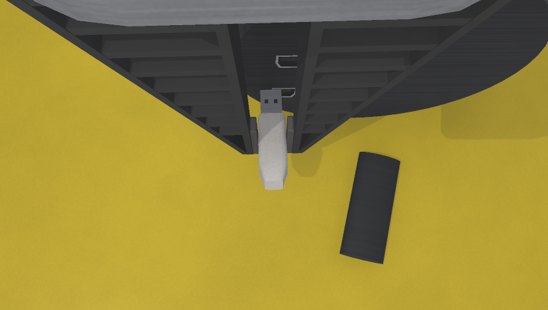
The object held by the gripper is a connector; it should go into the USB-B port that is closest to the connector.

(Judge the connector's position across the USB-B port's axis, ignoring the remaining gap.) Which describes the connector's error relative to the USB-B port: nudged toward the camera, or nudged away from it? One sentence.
It's nudged toward the camera.
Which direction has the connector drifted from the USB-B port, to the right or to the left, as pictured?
It has drifted to the left.
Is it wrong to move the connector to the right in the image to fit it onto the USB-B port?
No
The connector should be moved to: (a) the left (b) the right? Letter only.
b
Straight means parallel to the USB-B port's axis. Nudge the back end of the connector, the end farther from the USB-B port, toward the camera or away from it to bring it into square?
Away from it
